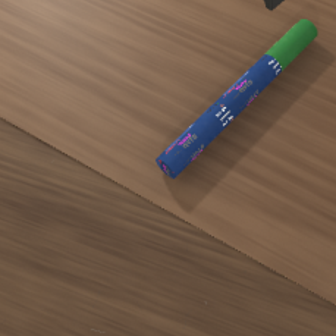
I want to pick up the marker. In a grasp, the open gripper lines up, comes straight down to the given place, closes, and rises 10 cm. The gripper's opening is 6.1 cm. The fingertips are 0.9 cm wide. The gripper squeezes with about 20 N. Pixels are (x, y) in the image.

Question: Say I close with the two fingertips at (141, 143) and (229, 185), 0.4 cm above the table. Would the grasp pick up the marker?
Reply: Yes.
